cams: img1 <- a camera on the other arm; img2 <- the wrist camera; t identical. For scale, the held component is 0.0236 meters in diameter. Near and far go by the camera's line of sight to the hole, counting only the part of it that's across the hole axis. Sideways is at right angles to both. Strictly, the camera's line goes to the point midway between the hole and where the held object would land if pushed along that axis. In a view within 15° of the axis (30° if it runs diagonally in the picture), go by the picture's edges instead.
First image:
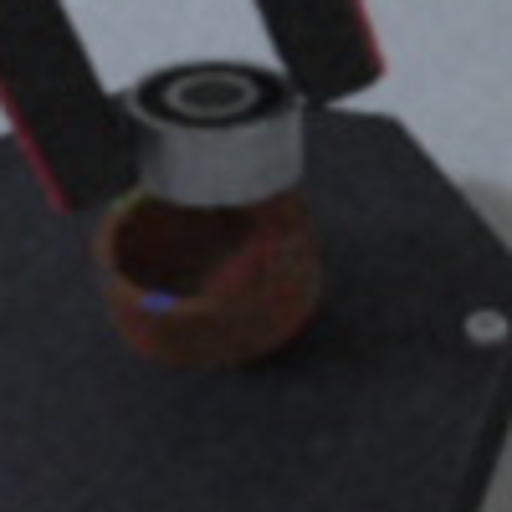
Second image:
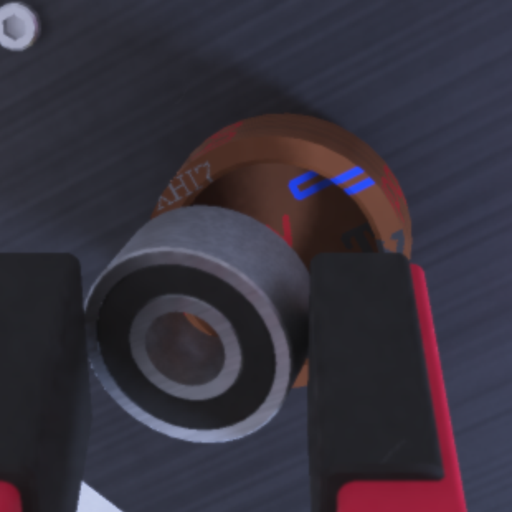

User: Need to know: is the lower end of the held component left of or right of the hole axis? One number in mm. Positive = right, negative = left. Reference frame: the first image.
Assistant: 5.1

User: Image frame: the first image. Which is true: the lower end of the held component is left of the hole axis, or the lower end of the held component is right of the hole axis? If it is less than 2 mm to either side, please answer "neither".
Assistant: right

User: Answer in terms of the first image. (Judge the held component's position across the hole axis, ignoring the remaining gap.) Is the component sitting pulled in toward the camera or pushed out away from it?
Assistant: Pushed out away from the camera, 1.4 mm.

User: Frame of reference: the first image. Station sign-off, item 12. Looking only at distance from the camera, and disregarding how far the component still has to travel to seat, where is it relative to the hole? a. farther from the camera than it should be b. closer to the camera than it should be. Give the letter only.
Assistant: a

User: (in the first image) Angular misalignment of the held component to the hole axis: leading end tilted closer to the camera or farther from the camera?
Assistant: closer

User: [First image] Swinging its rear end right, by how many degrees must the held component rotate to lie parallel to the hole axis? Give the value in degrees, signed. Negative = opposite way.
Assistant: -9
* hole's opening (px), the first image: [200, 234]
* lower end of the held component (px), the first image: [218, 163]
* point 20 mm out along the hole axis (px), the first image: [168, 122]
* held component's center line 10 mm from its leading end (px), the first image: [212, 97]
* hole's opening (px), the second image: [274, 265]
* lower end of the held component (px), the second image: [216, 302]
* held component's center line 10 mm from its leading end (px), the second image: [186, 347]
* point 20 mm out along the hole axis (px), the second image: [250, 328]
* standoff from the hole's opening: 10.4 mm
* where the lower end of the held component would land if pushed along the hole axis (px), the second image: [231, 271]
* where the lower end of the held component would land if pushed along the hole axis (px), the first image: [232, 219]

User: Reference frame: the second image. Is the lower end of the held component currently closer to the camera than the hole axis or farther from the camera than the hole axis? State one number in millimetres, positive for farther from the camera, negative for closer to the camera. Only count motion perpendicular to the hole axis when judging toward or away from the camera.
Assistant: 2.8
